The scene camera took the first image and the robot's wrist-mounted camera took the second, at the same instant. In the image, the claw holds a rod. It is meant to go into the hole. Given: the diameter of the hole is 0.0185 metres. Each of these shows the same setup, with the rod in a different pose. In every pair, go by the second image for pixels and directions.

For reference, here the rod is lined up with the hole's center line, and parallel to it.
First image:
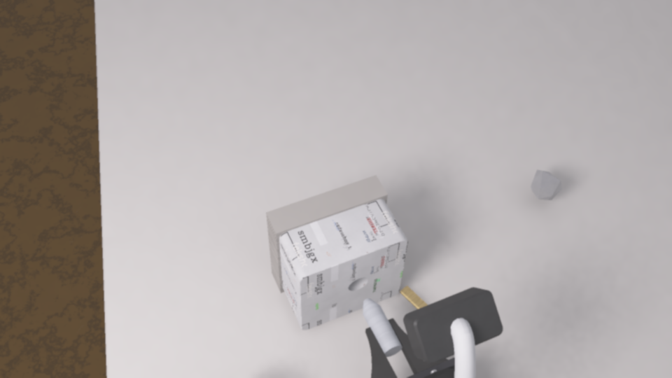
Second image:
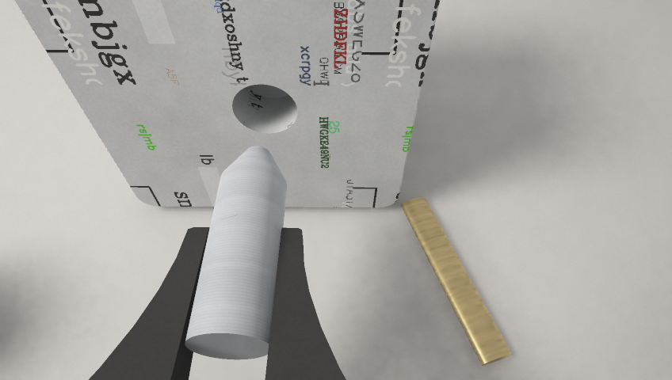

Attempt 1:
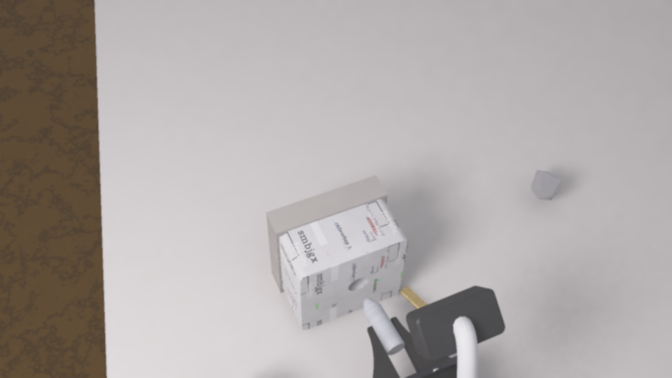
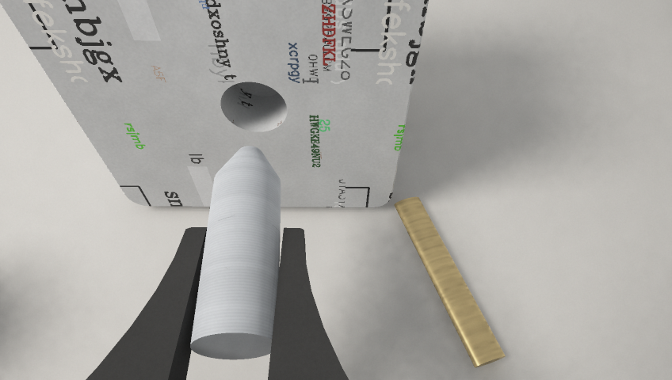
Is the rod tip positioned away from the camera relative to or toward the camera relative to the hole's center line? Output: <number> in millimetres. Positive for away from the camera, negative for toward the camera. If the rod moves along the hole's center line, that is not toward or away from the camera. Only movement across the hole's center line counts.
1.4
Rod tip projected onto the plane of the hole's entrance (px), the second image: (257,112)

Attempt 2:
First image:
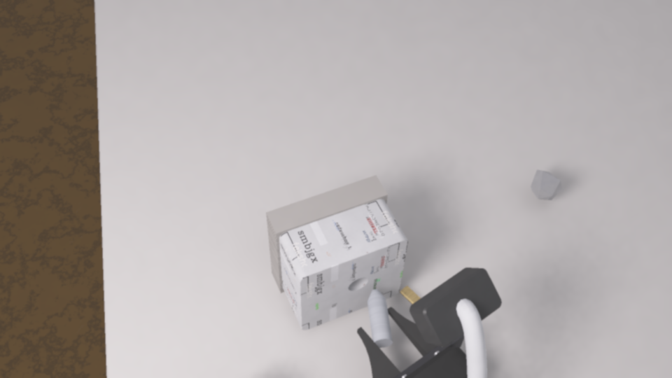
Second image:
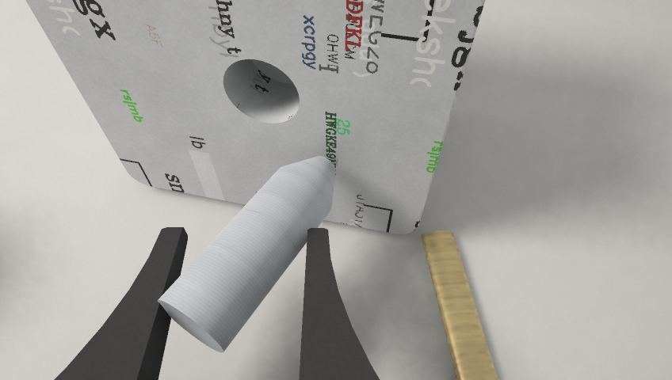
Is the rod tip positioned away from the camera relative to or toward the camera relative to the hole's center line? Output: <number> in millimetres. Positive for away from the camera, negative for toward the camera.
11.8
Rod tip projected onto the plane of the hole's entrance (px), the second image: (327,157)

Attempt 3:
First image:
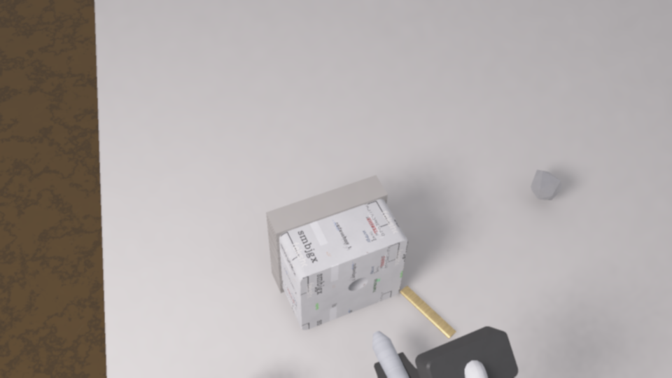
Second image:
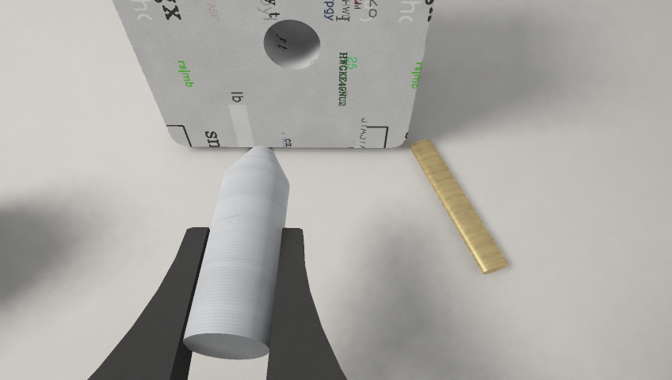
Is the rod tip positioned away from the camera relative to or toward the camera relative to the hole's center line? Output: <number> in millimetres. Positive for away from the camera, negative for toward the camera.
2.2
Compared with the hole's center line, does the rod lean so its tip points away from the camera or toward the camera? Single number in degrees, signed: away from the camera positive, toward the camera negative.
0
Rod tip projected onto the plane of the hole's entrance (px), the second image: (277,49)
